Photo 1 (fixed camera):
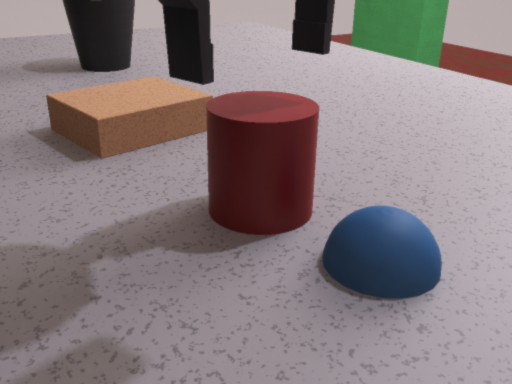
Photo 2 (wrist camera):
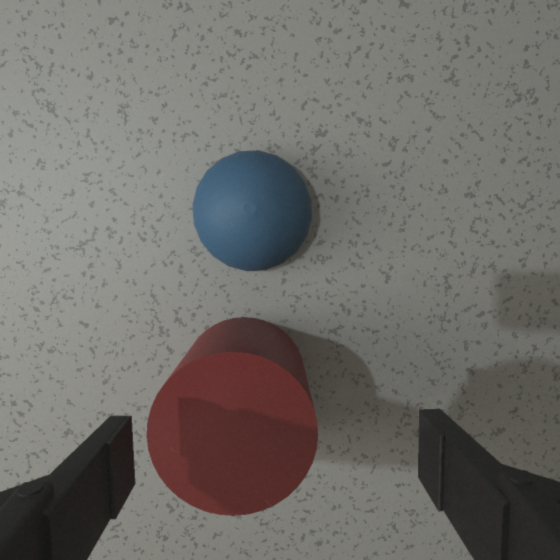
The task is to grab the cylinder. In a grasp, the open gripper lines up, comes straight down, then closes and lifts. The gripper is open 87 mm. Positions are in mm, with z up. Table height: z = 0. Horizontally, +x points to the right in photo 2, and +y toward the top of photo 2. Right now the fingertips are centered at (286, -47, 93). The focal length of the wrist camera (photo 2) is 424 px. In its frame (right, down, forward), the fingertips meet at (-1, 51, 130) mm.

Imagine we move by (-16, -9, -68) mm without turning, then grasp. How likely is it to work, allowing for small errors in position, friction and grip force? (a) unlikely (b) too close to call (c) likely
c

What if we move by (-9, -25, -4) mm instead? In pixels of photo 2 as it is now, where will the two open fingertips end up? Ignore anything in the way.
(112, 518) and (383, 511)

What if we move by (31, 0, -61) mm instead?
(248, 381) and (441, 377)

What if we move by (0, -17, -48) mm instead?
(173, 430) and (379, 425)

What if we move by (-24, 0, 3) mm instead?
(49, 456) and (342, 449)

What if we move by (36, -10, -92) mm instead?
(260, 379) and (425, 376)

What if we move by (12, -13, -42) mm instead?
(198, 426) and (411, 422)

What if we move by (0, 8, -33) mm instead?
(161, 385) and (389, 381)
